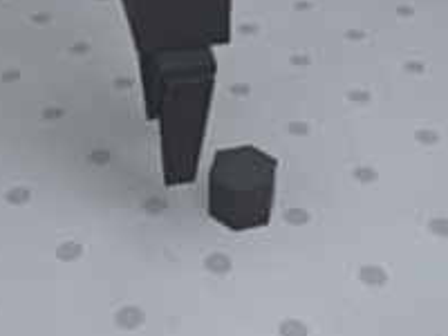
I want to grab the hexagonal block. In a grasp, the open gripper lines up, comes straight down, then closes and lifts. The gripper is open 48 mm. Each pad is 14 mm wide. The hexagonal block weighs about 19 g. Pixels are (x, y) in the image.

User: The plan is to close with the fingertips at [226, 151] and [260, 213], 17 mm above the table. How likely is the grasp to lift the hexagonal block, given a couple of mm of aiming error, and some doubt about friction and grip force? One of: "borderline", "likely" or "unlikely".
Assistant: likely
